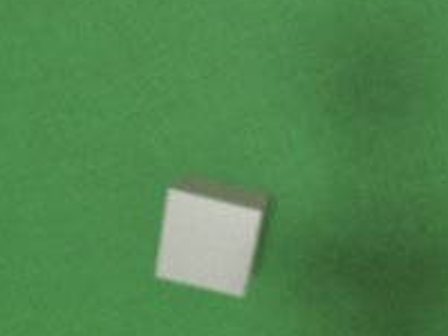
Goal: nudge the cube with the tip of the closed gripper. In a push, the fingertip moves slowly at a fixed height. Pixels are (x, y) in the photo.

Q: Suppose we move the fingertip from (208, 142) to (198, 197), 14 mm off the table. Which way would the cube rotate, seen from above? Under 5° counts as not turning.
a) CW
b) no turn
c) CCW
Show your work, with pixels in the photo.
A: In the photo, it goes mostly down.
The center of mass is at (214, 233).
The push's line passes left of the center of mass.
Pushing down, left of the center of mass, turns it counterclockwise.
Answer: c
